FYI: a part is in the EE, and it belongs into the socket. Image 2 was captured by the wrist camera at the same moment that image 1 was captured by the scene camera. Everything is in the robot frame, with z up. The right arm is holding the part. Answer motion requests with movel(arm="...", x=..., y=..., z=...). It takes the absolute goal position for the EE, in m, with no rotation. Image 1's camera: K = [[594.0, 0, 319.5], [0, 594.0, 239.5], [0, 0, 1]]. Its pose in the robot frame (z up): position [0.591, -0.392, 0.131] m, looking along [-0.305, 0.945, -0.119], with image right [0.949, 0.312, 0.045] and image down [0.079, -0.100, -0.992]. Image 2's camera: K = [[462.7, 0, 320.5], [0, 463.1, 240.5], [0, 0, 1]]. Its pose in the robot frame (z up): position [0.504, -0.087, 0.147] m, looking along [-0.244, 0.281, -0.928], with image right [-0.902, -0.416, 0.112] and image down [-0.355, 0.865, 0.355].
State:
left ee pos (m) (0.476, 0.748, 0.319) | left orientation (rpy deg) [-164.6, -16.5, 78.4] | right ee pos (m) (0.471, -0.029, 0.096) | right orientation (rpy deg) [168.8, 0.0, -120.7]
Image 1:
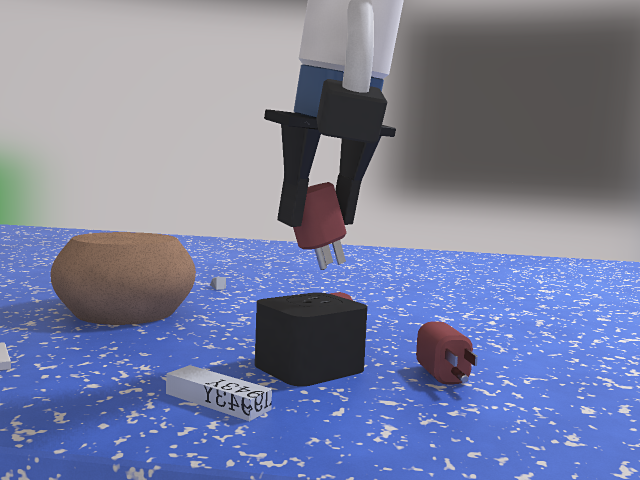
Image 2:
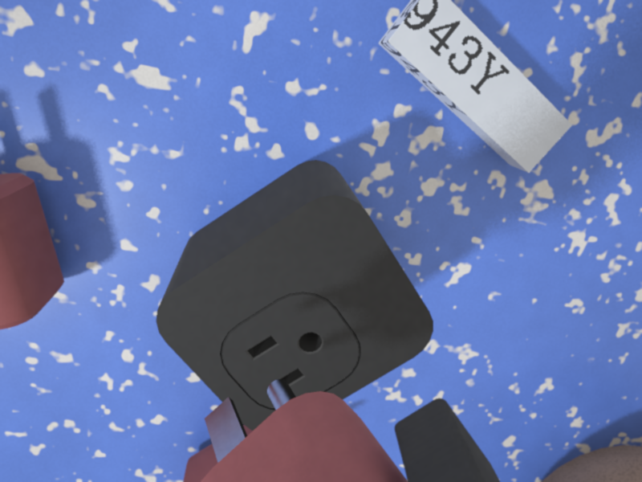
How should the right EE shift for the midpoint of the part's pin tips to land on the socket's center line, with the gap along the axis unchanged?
movel(arm="right", x=0.461, y=-0.029, z=0.096)

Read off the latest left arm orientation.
[-164.6, -16.5, 78.4]

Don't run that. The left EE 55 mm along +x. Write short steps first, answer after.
Now at (0.476, 0.748, 0.319)
Move by (0.055, 0.000, 0.000)
x: 0.476 + 0.055 = 0.531
y: 0.748 + 0.000 = 0.748
z: 0.319 + 0.000 = 0.319
Final answer: movel(arm="left", x=0.531, y=0.748, z=0.319)
